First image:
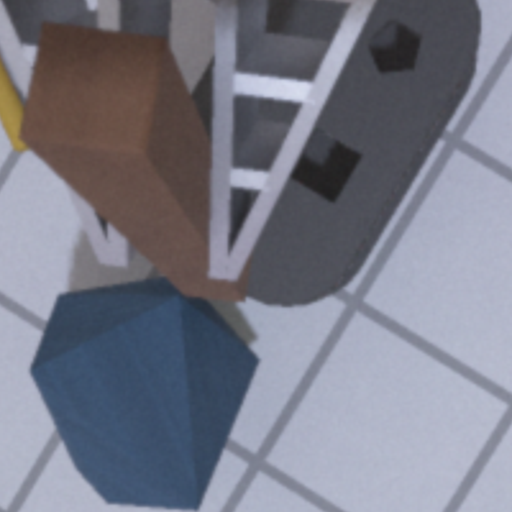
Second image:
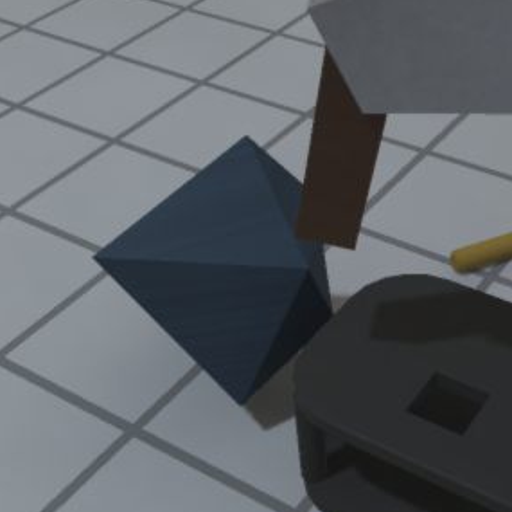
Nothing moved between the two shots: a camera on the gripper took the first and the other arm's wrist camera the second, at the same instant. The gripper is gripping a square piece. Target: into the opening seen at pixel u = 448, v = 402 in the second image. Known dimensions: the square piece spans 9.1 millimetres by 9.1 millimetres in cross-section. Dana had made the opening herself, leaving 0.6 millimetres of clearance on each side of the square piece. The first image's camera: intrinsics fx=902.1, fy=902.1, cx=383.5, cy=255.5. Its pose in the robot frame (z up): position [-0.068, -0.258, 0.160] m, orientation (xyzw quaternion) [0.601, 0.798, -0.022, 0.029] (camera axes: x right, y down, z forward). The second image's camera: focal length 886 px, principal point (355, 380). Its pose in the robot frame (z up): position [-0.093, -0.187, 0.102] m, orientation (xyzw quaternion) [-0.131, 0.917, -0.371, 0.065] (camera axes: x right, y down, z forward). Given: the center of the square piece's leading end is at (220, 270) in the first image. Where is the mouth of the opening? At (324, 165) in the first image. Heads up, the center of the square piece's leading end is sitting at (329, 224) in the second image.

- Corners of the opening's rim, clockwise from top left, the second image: (435, 371), (491, 394), (462, 436), (405, 411)
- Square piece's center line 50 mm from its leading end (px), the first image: (158, 181)
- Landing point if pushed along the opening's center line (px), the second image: (335, 350)
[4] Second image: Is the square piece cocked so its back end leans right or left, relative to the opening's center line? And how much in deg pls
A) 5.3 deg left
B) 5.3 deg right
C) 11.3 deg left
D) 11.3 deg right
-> D
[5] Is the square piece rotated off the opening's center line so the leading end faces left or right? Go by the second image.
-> Left
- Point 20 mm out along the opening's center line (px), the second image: (455, 309)
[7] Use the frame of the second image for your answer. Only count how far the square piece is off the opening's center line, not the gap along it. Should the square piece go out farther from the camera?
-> No
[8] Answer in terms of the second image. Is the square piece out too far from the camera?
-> Yes
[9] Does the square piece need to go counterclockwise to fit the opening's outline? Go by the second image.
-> No
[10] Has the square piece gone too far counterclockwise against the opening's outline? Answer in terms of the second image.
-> Yes
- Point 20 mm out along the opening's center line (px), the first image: (307, 152)
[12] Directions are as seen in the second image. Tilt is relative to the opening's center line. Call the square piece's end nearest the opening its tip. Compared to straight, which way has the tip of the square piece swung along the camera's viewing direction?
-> Away from the camera
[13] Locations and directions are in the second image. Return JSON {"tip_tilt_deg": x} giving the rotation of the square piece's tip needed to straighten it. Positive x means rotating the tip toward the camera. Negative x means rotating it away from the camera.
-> {"tip_tilt_deg": 7.2}
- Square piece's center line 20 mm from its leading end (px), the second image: (351, 115)
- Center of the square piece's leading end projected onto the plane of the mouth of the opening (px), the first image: (256, 268)
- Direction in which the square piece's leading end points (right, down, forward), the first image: [-0.05, 0.19, 0.98]
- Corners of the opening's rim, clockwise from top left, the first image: (314, 126), (363, 155), (333, 204), (285, 175)
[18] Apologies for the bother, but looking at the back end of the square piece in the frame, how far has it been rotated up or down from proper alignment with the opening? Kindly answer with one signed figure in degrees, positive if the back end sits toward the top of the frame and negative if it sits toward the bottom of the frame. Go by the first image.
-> +11.2°
